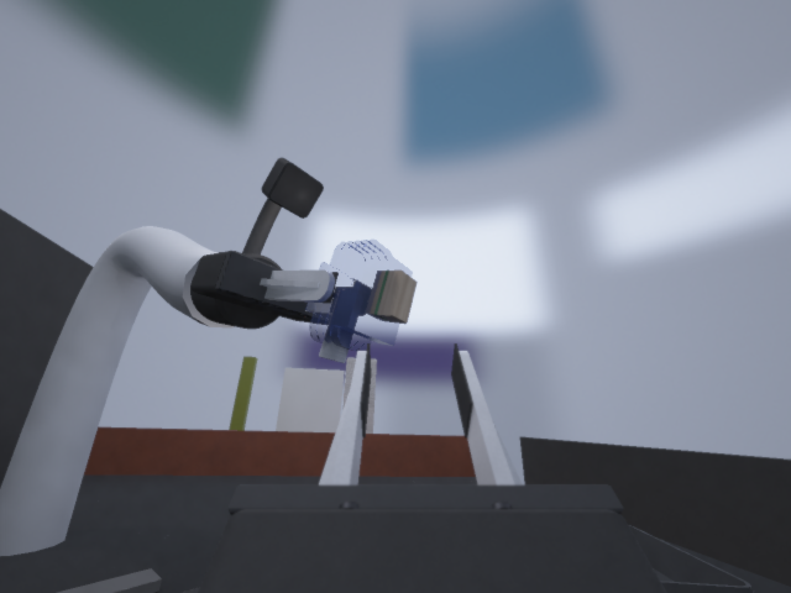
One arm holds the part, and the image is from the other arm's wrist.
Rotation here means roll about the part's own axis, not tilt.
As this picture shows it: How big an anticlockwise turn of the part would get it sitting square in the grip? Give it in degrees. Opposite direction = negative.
3

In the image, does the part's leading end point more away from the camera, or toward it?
toward

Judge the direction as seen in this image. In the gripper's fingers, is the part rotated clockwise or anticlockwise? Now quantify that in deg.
3° clockwise
